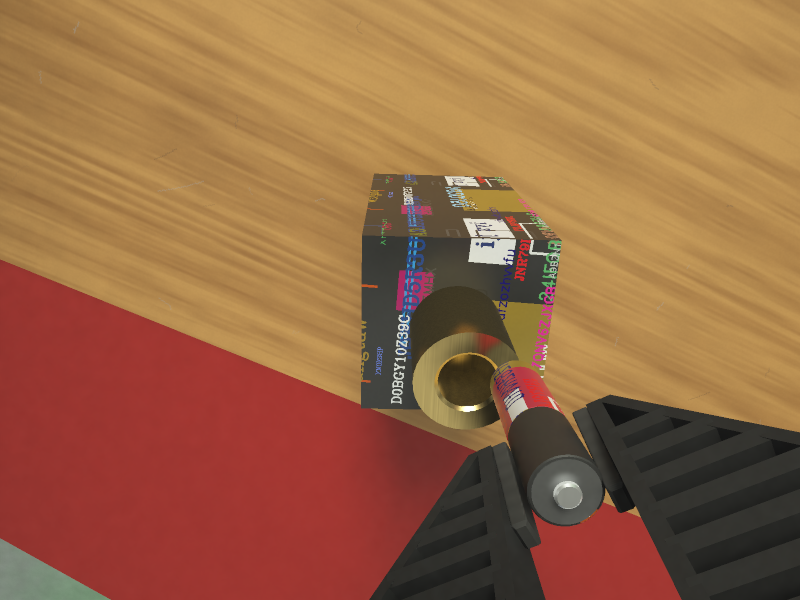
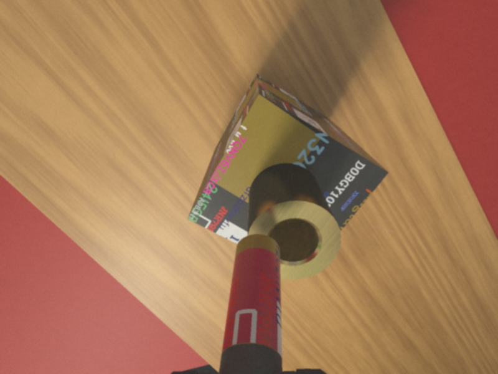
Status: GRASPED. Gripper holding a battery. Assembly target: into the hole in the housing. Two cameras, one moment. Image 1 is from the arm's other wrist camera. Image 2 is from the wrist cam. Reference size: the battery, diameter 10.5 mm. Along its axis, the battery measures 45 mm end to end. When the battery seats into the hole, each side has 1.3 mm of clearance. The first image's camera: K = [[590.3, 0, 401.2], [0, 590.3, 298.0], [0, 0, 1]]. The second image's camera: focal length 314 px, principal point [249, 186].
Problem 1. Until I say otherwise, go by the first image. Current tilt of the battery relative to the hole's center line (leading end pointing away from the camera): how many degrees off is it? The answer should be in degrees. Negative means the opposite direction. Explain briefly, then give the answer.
If it were straight, the battery would be seen about 32° from end-on
It's seen about 21° from end-on
Its tail end leans 32 - 21 = 11° toward the camera, so its leading end points away from the camera
Answer: 11
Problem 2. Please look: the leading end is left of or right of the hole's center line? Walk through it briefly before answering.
Leading end at [515, 384], hole at [467, 382]
Gap along the axis ≈ 5.6 mm
Pushed straight in, it lands at [510, 370]
Its miss has a component of 44.0 px right
Scale that way ≈ 4.64 px/mm
Offset = 44.0 / 4.64 = 9.5 mm
Answer: right
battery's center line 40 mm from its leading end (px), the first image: [559, 478]
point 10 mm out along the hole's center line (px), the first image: [473, 407]
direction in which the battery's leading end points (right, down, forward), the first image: [0.03, -0.19, 0.98]
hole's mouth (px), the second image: [293, 242]
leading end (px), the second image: [258, 249]
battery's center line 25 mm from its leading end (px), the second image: [251, 353]
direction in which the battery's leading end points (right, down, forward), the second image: [0.07, -0.56, 0.82]
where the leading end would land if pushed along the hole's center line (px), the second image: [257, 236]
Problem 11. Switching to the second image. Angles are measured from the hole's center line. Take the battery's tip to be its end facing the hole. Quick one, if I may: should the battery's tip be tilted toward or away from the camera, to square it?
Away
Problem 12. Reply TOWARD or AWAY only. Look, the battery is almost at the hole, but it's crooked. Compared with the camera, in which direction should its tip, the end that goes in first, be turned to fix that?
AWAY
